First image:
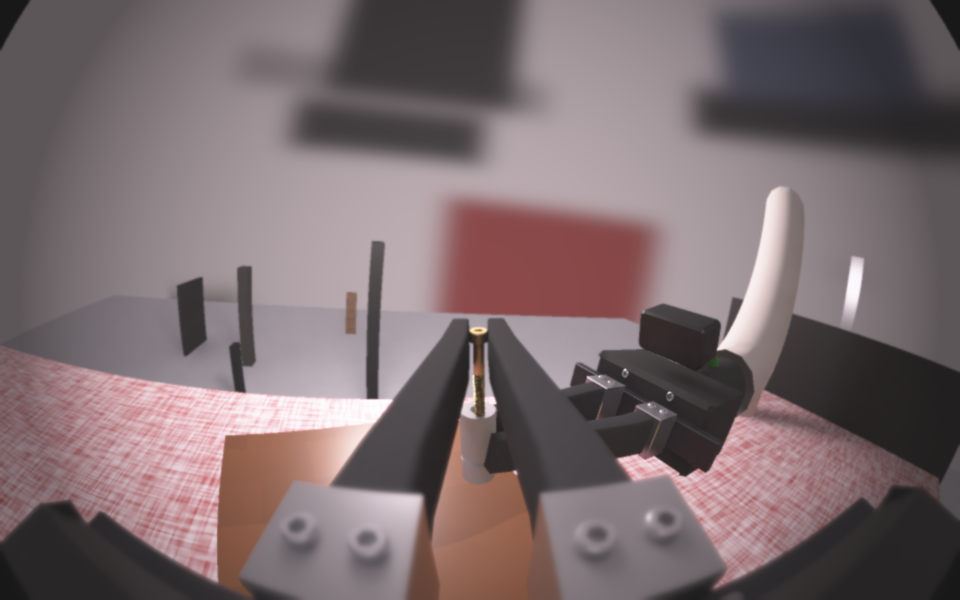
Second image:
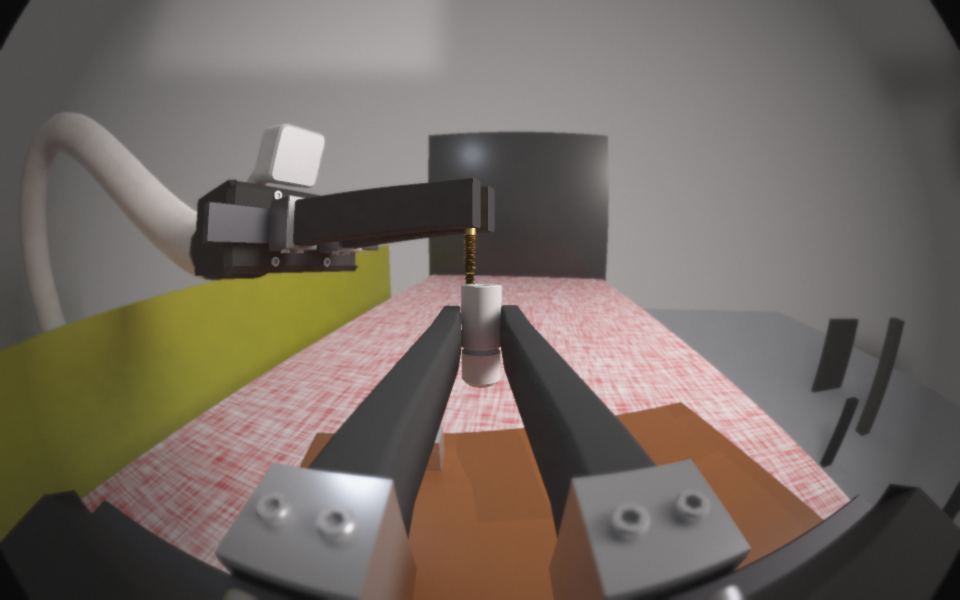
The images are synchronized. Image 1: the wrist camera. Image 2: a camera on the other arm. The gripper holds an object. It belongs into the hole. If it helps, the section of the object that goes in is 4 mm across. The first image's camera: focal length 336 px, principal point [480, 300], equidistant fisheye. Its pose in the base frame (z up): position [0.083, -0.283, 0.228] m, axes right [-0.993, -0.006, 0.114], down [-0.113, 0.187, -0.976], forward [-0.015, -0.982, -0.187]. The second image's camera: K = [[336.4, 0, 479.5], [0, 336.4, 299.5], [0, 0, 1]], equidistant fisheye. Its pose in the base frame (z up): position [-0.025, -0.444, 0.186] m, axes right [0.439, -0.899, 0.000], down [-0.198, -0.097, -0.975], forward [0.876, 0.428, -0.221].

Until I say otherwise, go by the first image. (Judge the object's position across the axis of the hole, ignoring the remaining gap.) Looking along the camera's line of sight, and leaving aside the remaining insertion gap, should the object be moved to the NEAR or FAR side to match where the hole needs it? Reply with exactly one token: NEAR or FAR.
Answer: FAR
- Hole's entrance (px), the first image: [477, 409]
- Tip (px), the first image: [479, 414]
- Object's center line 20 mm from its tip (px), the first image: [479, 365]
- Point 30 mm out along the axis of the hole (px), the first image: [477, 334]
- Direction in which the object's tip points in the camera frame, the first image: [0.01, 0.97, 0.24]
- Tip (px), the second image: [469, 284]
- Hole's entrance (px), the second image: [481, 285]
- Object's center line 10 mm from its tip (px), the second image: [469, 255]
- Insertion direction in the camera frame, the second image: [0.00, 1.00, 0.09]
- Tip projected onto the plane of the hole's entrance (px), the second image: [469, 284]
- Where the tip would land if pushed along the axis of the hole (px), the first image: [479, 415]
